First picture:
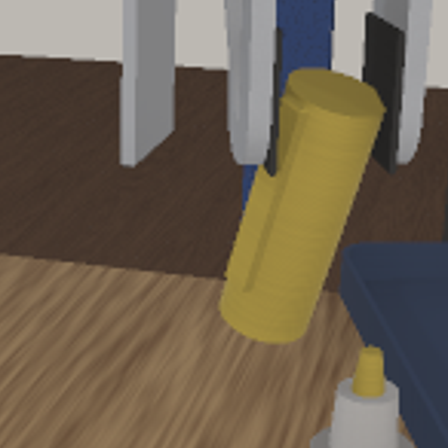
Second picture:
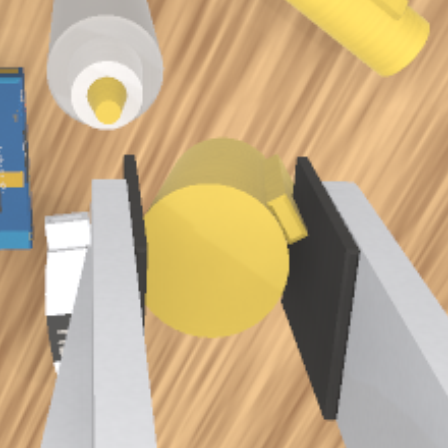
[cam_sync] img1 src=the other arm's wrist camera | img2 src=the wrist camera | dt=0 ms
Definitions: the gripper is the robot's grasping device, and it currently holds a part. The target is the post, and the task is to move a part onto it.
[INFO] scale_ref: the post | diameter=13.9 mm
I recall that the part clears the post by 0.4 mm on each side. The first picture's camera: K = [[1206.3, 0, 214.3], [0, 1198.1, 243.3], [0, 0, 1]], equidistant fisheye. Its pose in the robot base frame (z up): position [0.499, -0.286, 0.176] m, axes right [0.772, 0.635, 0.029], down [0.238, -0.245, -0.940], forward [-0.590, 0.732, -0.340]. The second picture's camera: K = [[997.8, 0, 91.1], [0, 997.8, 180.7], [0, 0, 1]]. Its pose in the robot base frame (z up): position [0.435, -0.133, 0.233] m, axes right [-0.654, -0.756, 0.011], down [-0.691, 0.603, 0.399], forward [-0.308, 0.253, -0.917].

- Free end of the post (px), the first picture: (371, 350)
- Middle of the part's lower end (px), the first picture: (263, 315)
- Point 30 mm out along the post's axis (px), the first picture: (383, 206)
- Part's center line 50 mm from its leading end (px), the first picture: (334, 100)
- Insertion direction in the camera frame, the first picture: [-0.03, 0.94, 0.34]
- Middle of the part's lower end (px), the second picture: (222, 192)
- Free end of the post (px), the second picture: (108, 112)
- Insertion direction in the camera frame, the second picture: [-0.01, -0.40, 0.92]
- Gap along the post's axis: 0.3 cm
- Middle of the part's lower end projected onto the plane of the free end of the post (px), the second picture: (220, 185)
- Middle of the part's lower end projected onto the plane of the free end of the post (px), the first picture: (262, 328)

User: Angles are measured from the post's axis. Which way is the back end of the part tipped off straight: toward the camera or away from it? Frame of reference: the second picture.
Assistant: The back end is tipped toward the camera.

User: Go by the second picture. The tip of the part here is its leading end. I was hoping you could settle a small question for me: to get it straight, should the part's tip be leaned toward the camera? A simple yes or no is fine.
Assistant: Yes

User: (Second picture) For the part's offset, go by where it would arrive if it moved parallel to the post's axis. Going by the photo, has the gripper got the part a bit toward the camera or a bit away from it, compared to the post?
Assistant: A bit away from the camera, 17 mm.

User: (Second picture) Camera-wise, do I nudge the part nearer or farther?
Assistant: nearer

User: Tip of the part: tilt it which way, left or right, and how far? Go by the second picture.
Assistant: 6.2° to the left

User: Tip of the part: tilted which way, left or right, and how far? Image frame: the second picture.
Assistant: 6.2° to the right

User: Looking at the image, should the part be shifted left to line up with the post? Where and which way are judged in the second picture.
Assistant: Yes
